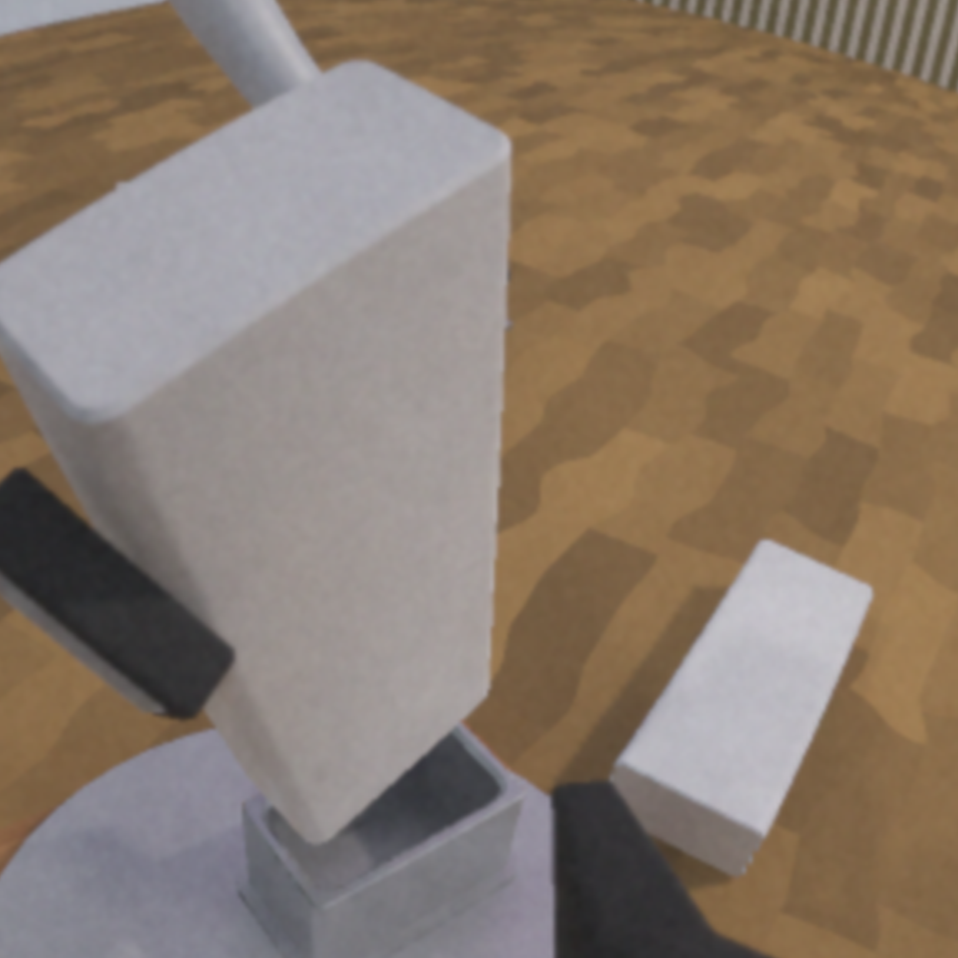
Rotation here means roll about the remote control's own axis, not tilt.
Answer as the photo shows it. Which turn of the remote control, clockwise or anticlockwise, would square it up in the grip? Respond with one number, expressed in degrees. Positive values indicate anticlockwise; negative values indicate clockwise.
16
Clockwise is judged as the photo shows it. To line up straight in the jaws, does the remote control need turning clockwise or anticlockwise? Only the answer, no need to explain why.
anticlockwise
